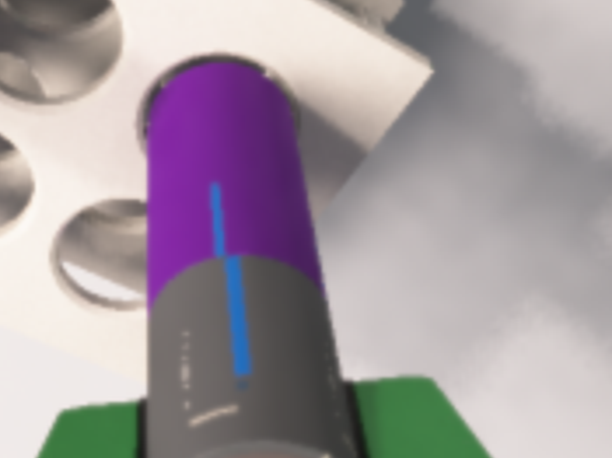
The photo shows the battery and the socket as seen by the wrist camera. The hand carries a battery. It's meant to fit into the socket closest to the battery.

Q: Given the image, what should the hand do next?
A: It's lined up and straight, so push it straight in.
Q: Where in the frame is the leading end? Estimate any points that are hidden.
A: (220, 125)
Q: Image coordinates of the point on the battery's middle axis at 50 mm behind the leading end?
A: (245, 398)
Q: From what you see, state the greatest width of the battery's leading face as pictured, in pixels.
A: 144 px
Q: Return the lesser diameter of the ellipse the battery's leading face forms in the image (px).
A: 123 px
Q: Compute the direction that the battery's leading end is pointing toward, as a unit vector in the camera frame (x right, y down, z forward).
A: [-0.08, -0.65, 0.76]
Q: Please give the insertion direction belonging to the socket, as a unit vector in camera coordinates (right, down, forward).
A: [-0.07, -0.65, 0.76]
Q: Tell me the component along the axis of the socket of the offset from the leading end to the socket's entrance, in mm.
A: 0.2 mm
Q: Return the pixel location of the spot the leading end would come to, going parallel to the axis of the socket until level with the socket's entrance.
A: (220, 124)
